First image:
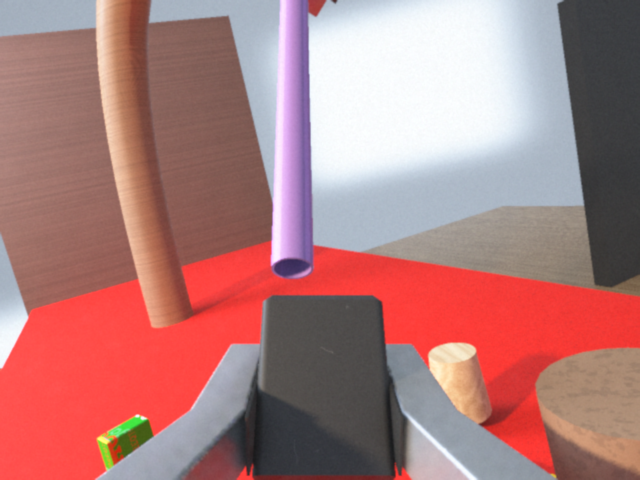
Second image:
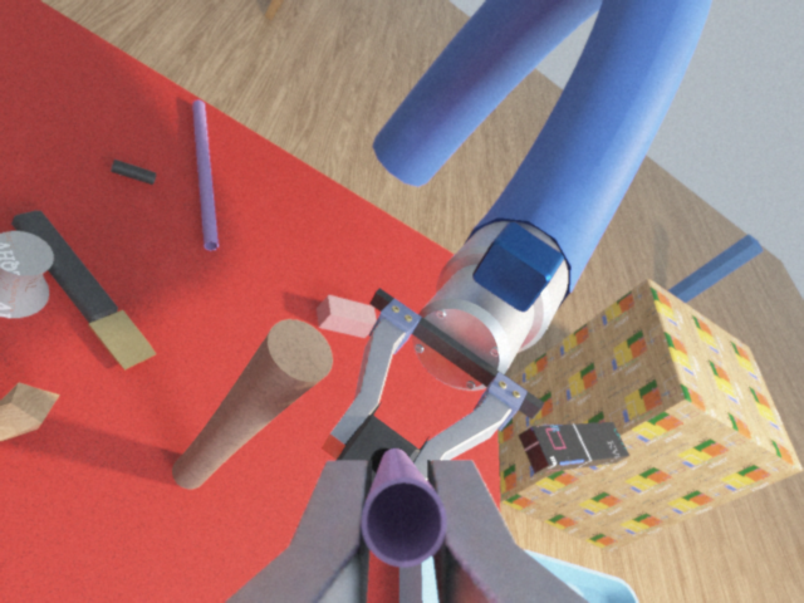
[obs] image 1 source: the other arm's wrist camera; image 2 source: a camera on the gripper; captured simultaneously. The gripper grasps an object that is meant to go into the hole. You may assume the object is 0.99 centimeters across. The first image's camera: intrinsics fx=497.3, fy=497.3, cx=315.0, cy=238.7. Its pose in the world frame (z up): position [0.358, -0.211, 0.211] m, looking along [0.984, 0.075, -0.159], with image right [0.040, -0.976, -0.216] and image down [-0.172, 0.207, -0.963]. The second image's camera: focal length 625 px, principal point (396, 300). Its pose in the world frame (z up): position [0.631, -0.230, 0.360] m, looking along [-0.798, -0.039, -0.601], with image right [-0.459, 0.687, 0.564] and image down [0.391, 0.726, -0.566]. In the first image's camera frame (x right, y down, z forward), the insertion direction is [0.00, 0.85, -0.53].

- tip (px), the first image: (292, 268)
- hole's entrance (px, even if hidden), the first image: (308, 314)
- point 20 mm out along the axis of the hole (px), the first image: (308, 239)
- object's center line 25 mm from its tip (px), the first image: (293, 186)
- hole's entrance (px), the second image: (383, 461)
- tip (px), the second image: (395, 462)
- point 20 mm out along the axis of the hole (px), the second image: (383, 461)
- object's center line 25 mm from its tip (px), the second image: (395, 465)
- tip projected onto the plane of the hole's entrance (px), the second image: (394, 462)
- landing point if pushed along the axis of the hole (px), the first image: (291, 310)
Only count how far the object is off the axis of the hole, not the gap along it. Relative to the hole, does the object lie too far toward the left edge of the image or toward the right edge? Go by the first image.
It lies too far toward the left edge.
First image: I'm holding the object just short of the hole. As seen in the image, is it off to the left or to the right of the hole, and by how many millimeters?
To the left, 3.8 mm
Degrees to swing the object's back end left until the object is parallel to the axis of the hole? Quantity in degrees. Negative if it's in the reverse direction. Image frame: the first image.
-1
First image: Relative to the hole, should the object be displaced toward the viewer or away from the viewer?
Away from the viewer
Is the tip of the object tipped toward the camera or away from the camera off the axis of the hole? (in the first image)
toward
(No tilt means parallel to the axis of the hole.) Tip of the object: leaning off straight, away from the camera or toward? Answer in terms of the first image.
Toward
